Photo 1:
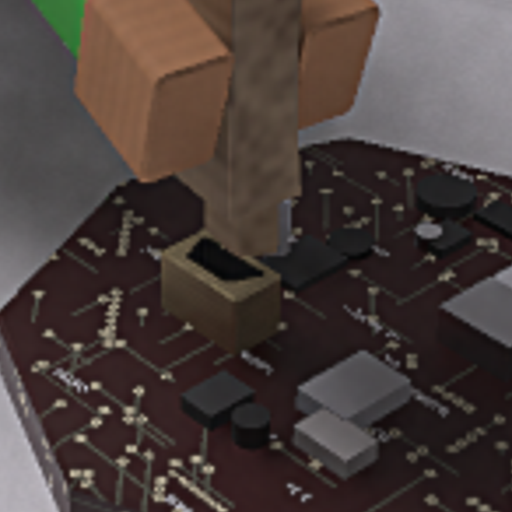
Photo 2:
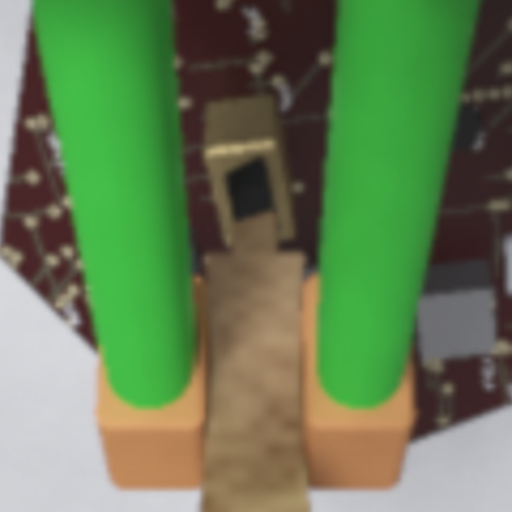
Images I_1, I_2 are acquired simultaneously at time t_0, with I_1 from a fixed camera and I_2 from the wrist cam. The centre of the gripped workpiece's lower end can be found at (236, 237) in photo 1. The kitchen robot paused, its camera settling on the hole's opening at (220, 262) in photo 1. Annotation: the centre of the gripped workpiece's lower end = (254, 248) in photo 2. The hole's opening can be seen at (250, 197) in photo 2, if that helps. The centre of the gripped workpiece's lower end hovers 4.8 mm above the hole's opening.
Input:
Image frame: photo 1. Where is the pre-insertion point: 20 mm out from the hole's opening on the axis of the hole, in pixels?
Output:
(221, 109)
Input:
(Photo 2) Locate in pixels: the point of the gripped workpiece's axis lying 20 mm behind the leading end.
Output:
(254, 390)
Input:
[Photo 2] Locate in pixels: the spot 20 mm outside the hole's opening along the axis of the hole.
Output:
(250, 334)
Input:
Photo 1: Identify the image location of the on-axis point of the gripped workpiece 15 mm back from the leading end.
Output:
(238, 121)
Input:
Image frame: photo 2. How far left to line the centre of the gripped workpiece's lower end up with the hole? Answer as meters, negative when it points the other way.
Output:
0.0004
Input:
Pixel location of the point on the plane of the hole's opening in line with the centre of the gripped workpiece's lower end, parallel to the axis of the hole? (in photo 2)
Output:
(254, 217)
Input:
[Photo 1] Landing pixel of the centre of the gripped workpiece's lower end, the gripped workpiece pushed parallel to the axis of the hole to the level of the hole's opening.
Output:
(236, 272)
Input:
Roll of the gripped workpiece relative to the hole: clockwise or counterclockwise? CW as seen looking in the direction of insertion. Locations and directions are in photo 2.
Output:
clockwise
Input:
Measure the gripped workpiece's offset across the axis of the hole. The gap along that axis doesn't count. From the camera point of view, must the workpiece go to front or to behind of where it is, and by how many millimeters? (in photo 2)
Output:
To front, 2.7 mm
